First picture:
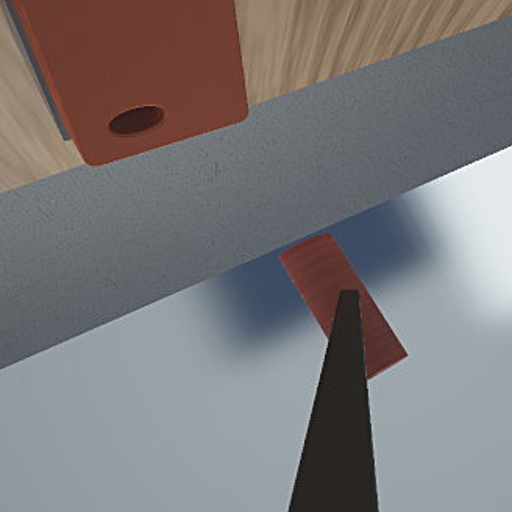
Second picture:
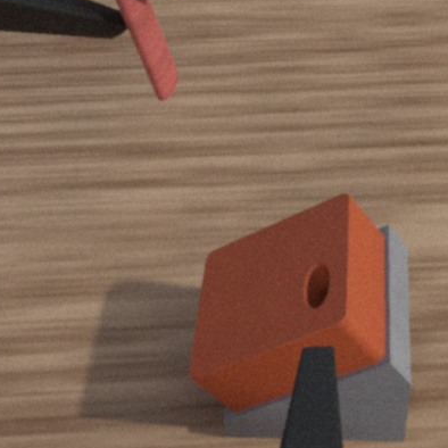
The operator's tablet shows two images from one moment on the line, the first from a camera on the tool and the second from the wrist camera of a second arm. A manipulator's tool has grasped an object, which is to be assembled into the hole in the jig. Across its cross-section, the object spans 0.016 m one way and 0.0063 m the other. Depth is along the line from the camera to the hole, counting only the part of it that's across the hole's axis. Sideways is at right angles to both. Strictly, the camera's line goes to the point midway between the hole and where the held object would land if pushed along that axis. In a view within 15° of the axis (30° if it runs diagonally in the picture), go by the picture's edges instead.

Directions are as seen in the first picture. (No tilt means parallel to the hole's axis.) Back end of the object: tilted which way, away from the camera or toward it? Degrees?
Away from the camera, 19.5°

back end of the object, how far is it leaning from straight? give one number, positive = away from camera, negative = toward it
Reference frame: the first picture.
+19.5°

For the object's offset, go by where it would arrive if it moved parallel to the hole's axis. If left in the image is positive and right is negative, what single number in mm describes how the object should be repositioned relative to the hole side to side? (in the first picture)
+17 mm

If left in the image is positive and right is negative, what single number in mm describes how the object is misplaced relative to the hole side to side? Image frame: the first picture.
-17 mm

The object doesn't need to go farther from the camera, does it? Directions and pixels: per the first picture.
No, it doesn't.

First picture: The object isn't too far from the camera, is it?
Yes, it is.

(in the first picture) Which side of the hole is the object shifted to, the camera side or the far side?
The far side, 6 mm.
